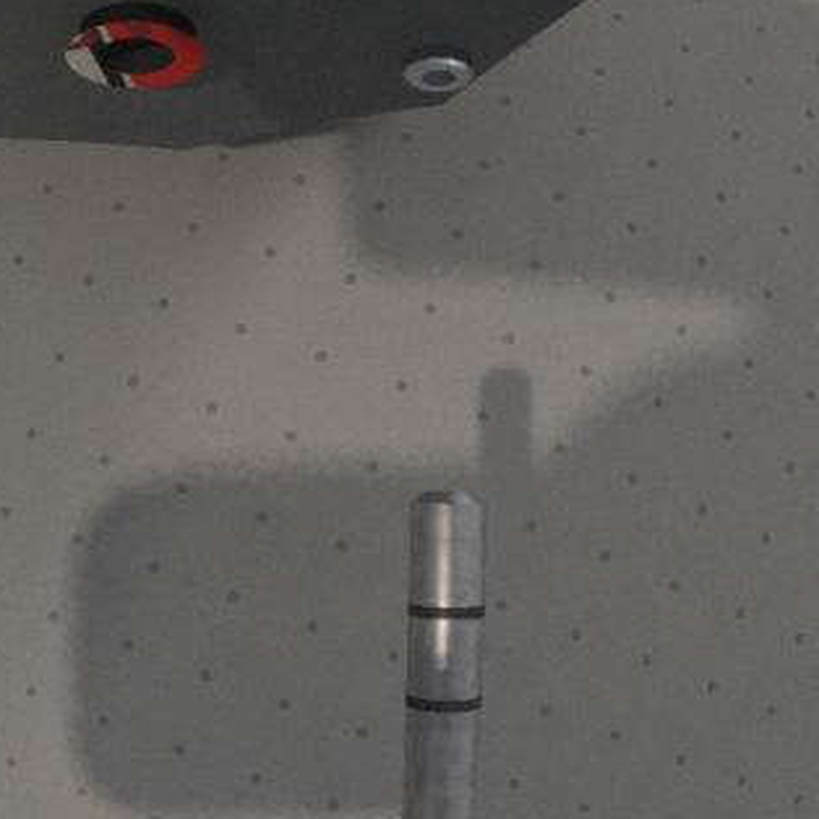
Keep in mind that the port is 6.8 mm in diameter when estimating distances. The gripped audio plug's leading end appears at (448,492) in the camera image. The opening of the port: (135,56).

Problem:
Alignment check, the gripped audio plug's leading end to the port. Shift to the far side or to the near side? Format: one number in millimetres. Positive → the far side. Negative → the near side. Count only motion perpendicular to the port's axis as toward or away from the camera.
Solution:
-1.5
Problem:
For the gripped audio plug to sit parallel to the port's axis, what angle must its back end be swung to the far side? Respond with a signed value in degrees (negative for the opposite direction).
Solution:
0
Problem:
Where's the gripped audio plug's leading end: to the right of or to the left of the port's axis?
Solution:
Right
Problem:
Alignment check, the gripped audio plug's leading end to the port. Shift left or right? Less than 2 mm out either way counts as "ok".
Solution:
Left
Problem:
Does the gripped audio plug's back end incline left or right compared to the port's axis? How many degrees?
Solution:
0°
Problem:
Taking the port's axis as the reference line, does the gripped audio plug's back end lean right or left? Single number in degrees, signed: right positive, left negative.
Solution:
0
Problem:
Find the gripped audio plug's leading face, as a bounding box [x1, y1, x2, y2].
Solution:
[421, 491, 475, 493]
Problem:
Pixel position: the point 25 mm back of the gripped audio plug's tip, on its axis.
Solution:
(439,789)
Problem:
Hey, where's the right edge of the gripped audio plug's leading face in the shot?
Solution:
(475,493)
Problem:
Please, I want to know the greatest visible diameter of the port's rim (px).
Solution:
79 px
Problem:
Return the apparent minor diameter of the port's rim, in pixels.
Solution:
37 px
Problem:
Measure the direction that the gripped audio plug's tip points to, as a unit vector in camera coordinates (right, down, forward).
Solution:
[0.01, -0.99, -0.11]
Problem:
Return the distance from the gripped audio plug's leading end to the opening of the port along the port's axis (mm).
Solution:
38.0 mm
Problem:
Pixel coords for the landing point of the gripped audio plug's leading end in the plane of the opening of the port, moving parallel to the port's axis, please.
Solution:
(441,67)
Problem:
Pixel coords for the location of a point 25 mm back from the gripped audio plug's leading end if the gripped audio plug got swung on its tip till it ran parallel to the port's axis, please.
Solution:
(440,789)
